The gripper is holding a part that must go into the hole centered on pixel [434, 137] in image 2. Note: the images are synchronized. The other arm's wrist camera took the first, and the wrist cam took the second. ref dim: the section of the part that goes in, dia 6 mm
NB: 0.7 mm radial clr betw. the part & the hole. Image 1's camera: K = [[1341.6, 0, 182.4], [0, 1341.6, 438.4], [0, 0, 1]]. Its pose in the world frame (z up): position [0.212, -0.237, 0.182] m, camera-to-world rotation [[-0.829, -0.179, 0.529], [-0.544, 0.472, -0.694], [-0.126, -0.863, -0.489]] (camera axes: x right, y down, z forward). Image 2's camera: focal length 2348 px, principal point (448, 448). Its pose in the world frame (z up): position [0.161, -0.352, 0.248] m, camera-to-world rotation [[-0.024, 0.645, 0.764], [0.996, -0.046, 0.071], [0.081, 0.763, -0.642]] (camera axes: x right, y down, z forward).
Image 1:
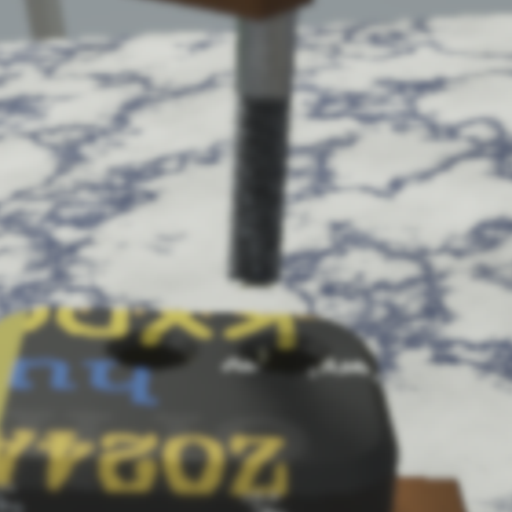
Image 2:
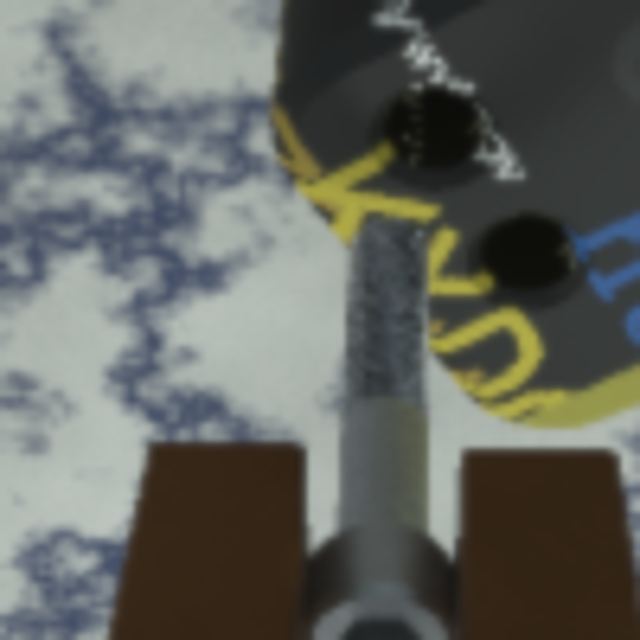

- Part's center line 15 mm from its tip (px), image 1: (261, 134)
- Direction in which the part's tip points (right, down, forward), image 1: [-0.02, 0.87, 0.49]
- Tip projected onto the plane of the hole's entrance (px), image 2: (390, 203)
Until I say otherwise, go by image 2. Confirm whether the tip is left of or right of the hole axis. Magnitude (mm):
3.1 mm left
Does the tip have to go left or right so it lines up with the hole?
Right
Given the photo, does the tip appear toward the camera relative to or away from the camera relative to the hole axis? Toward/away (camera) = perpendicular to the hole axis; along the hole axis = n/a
Away
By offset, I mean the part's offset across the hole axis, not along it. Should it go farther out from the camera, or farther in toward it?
Farther in toward the camera, 5.9 mm.
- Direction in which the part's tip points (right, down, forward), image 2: [0.00, -0.68, 0.74]
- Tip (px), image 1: (253, 278)
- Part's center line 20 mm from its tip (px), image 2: (384, 436)
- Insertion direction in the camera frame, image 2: [0.00, -0.68, 0.74]
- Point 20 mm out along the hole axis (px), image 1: (298, 158)
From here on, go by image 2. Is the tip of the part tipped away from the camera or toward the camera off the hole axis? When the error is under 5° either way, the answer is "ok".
ok
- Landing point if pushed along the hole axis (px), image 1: (250, 327)
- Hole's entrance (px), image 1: (285, 352)
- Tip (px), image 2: (389, 248)
